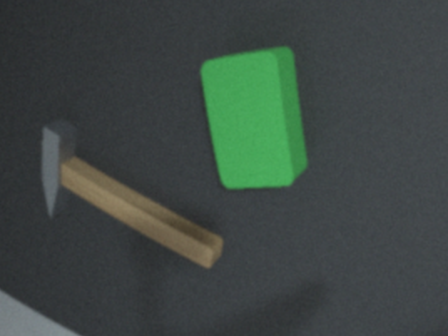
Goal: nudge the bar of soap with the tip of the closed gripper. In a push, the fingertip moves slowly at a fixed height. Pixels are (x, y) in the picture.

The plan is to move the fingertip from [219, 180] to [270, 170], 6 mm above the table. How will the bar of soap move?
It slides, and turns counterclockwise by about 35° (seen from above).
